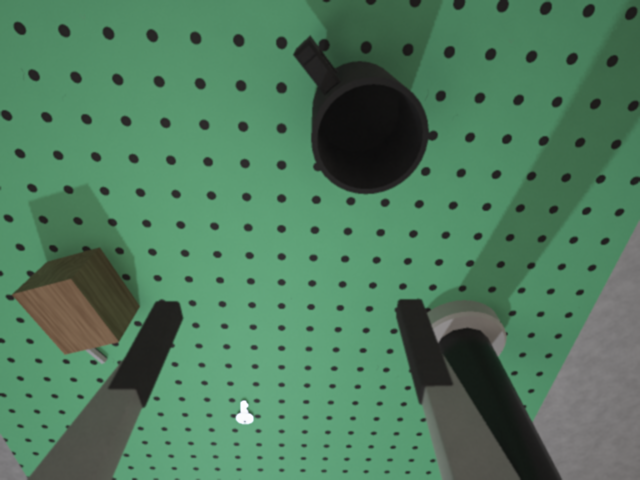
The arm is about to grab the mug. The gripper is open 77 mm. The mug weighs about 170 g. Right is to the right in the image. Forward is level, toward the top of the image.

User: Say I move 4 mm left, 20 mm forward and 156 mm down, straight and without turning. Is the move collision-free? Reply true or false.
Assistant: true

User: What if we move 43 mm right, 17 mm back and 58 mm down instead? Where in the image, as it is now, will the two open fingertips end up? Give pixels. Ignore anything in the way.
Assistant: (306, 260) and (456, 259)

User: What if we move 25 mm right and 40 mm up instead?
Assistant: (230, 409) and (514, 405)
